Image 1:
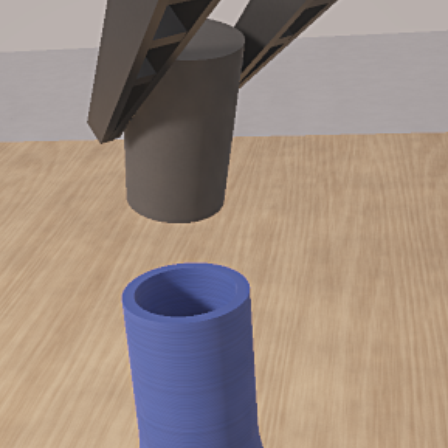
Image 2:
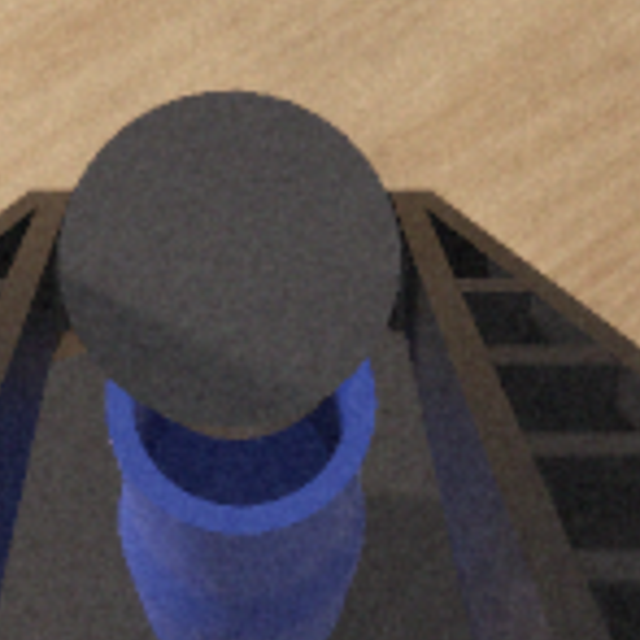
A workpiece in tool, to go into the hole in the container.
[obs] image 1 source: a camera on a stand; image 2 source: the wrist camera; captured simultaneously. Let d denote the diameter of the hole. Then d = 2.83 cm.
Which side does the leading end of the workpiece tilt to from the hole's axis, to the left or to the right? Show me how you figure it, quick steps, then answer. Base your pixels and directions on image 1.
Leading end at [175, 197]
30 mm back along its center line: [180, 89]
If it were straight, that would be at [164, 83]
The difference has a component of 14.7 px to the right
At about 4.12 px/mm, that's 14.7 / 4.12 = 3.6 mm
Its top leans asin(3.6 / 30) = 7° that way, so its leading end points to the left
Answer: Left
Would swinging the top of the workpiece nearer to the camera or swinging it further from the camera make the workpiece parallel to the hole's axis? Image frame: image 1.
Further
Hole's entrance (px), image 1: [185, 291]
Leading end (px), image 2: [236, 324]
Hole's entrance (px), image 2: [240, 397]
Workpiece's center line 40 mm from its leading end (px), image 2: [229, 260]
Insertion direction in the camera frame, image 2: [0.01, 0.43, 0.90]
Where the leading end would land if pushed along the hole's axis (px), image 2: [238, 396]
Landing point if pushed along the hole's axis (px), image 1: [184, 291]
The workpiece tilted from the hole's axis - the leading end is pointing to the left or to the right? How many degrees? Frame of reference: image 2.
Right, 1°
